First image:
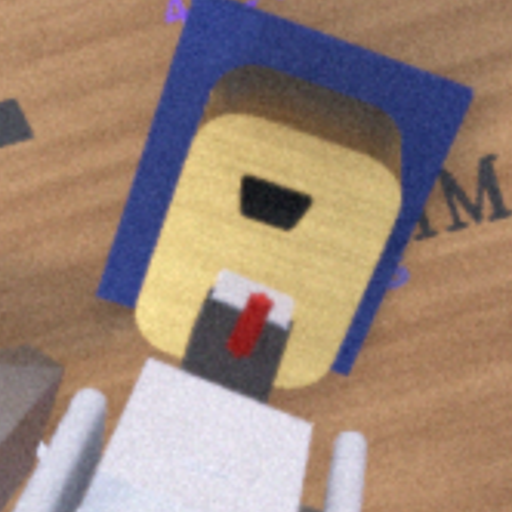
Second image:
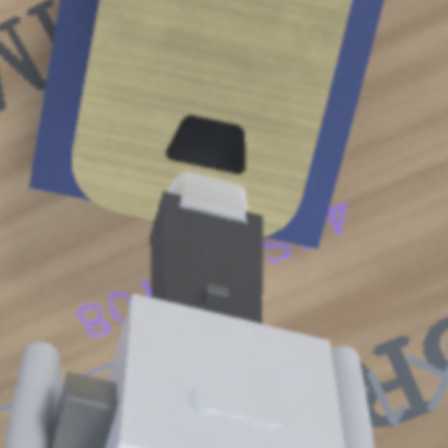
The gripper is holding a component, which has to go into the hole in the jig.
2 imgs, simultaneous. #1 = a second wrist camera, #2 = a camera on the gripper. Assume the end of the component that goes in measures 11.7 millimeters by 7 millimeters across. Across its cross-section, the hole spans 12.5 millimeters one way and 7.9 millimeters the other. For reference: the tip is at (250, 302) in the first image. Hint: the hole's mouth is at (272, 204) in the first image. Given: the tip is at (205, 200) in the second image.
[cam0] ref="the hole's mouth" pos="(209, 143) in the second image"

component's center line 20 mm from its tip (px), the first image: (229, 368)
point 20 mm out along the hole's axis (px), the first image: (259, 265)
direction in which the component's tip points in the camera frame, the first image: [0.00, -0.35, 0.93]
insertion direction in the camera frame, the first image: [-0.02, -0.46, 0.89]
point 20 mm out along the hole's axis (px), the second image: (205, 191)
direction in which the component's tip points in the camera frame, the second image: [0.08, -0.58, 0.81]
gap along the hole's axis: 28 mm
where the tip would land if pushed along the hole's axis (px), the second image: (211, 132)
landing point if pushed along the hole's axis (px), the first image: (268, 213)

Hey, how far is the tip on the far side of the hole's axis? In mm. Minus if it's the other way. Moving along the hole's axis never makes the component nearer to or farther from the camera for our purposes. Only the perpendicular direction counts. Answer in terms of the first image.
+2

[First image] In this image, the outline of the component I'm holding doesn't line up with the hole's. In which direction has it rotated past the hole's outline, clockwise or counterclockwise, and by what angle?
Clockwise, 3.6°.

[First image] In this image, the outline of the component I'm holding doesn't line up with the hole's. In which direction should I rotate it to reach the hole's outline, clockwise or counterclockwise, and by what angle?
Counterclockwise, 3.6°.

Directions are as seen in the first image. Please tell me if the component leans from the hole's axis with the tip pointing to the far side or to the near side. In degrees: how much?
6.2° to the far side

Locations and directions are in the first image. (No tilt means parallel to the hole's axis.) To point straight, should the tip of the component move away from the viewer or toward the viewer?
toward

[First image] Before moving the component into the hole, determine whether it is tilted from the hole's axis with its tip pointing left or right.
right

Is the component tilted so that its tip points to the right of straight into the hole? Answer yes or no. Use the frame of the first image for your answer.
yes

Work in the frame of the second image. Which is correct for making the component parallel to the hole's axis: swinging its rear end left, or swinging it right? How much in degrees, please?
2.7° left
